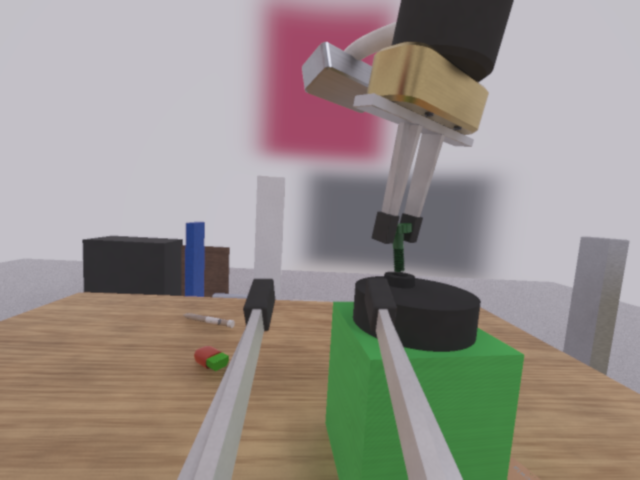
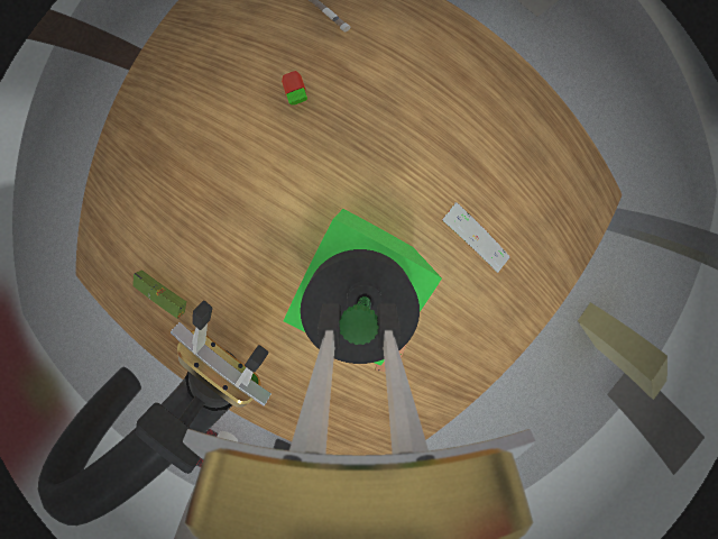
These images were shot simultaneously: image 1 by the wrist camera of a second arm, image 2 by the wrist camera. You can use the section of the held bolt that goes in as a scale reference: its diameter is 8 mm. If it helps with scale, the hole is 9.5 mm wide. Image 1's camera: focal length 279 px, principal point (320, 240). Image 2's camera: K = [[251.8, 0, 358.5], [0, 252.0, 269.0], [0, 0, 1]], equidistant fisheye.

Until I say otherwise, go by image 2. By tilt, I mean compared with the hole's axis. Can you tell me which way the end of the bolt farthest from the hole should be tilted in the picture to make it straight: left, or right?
Right
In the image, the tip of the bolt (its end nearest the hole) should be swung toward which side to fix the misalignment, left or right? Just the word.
left
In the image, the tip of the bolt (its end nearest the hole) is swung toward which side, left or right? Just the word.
right
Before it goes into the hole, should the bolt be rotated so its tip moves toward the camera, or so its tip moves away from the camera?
It should be rotated so its tip moves toward the camera.
